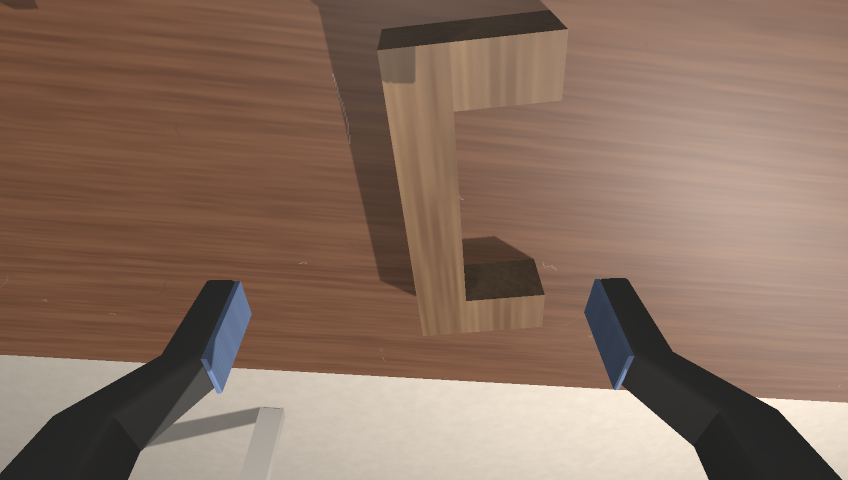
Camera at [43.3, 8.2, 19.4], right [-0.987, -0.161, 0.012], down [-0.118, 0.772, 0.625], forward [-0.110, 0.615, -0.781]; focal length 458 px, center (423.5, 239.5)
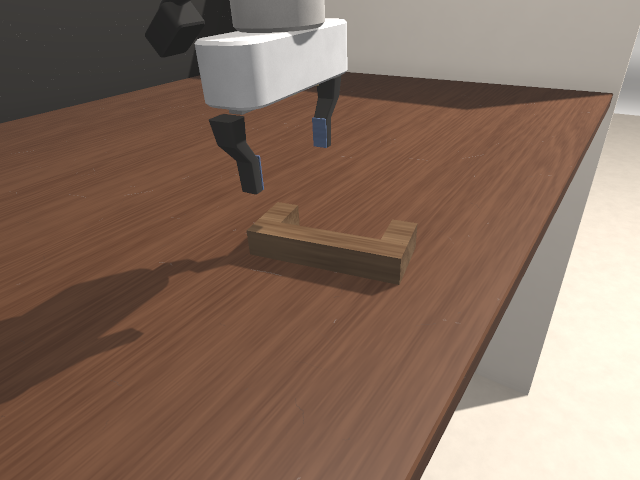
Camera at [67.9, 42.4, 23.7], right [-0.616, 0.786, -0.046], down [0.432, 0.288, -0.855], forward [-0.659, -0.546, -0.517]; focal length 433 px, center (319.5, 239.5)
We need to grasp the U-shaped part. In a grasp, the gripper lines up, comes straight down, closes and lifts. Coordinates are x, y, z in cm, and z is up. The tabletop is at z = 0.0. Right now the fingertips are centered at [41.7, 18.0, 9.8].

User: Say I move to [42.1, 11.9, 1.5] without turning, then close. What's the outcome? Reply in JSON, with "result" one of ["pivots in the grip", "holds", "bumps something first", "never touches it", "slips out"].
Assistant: {"result": "slips out"}

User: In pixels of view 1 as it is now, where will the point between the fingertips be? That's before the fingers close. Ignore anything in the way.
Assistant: [433, 9]

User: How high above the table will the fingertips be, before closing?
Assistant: 1.5 cm
